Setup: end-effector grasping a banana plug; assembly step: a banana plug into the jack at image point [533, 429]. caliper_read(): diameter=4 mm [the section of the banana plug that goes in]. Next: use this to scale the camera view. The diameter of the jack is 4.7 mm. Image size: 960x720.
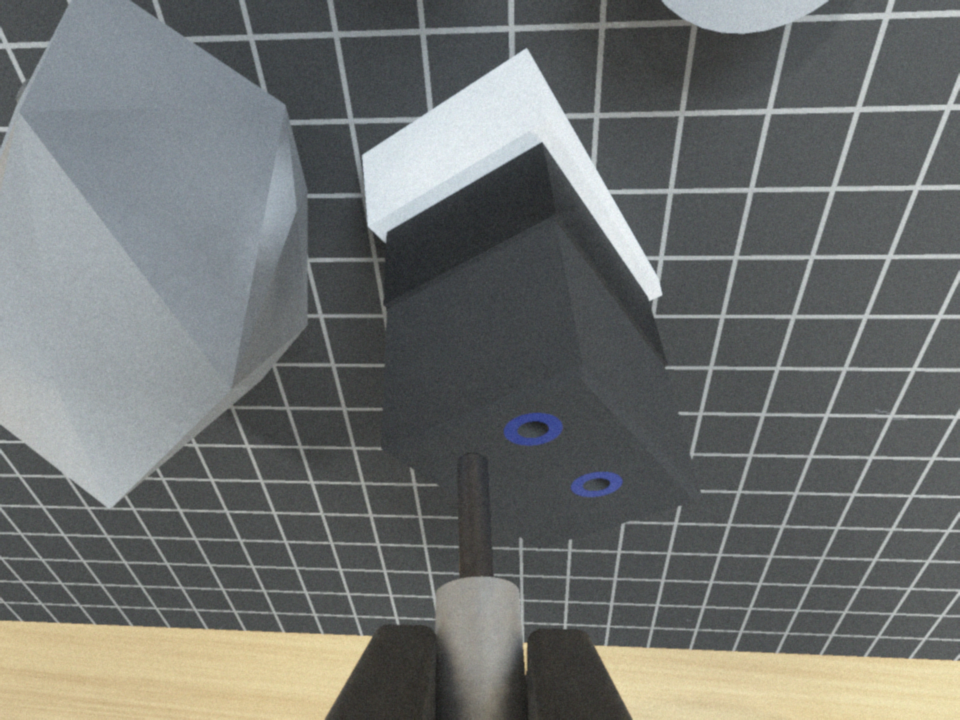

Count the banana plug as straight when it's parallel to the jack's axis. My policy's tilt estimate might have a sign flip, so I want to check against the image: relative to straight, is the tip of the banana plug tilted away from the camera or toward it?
The tip is tilted away from the camera.
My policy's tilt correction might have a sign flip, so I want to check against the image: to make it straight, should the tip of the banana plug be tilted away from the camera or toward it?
The tip should be tilted toward the camera.
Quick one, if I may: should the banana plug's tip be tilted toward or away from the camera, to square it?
Toward
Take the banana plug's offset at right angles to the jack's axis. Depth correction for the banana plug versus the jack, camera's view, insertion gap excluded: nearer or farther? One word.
farther
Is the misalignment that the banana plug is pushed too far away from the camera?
No
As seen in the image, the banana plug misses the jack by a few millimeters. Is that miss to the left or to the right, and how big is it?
To the left, 8.7 mm
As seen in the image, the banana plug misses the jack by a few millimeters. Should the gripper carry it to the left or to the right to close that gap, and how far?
To the right, 8.7 mm
